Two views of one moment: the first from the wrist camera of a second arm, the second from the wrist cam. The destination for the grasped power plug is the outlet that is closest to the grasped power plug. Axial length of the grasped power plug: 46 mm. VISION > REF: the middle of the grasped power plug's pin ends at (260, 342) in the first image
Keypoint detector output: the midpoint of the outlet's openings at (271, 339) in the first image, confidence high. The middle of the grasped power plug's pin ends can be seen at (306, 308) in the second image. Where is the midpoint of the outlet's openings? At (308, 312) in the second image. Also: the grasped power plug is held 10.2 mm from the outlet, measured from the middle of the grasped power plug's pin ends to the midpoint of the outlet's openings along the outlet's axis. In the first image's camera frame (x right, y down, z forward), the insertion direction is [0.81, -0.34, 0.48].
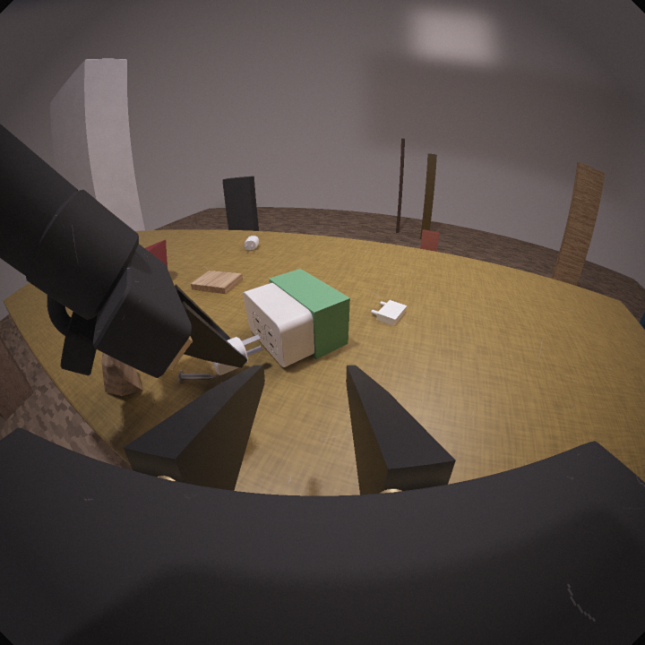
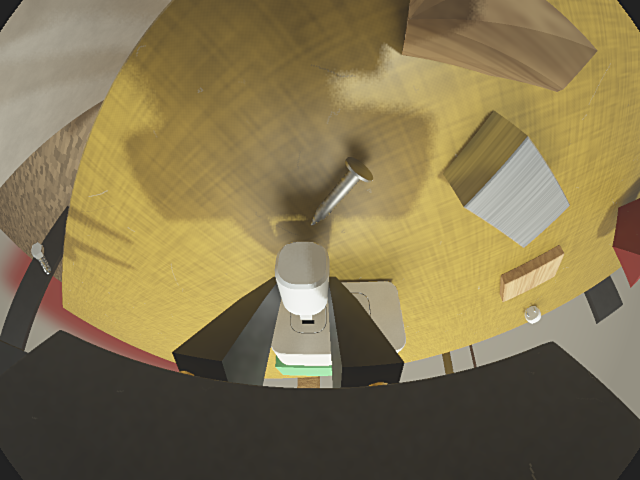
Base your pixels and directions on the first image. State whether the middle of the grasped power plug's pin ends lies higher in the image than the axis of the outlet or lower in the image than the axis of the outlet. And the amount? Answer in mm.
higher, 1.1 mm
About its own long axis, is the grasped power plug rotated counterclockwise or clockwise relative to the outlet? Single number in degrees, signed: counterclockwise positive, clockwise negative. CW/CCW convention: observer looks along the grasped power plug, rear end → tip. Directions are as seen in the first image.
0
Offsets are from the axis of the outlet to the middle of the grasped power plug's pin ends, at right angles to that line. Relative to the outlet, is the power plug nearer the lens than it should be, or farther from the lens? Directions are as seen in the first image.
Nearer
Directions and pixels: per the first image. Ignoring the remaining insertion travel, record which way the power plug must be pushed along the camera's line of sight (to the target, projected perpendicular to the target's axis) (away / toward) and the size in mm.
Away, 1.5 mm
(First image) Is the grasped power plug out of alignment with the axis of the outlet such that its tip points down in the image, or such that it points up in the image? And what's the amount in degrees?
0°
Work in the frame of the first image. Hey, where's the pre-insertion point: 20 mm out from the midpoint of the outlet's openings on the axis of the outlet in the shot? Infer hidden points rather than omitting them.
(251, 348)
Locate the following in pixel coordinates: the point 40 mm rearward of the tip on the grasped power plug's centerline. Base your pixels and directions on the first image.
(219, 359)
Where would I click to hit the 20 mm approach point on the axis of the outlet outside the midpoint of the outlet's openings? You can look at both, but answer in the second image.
(306, 297)
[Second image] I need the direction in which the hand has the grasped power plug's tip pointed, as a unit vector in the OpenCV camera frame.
[0.00, 0.65, 0.76]
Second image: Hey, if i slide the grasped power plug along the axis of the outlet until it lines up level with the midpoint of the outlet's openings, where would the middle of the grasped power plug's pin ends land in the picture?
(307, 315)
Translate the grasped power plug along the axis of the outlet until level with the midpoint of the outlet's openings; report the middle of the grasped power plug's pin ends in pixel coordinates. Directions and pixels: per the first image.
(270, 338)
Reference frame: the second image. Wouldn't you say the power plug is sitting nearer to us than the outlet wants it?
Yes
